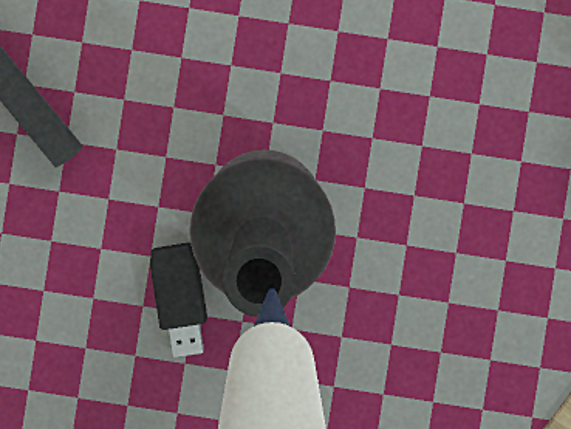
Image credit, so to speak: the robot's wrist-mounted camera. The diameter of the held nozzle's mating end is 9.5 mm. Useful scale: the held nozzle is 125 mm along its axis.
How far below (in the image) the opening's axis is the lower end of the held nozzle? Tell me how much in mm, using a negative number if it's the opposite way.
0.5

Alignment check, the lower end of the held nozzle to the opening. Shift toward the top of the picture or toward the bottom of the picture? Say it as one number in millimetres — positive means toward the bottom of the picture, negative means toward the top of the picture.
-0.5

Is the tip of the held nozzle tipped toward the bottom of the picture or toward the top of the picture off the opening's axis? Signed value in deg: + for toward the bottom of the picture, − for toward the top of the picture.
0

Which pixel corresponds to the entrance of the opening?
(259, 281)

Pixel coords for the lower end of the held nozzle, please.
(271, 292)

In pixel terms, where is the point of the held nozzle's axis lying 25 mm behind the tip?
(271, 325)

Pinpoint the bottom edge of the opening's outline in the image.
(259, 303)

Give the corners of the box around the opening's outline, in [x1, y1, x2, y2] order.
[236, 258, 281, 303]

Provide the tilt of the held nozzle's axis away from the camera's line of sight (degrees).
13

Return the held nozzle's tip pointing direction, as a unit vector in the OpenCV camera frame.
[0.00, 0.00, 1.00]

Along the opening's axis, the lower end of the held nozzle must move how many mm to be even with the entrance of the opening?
Unclear when looking along the axis: roughly 1 to 19 mm. A look from the side would settle it.

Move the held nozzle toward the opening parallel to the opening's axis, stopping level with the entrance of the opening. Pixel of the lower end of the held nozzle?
(271, 283)
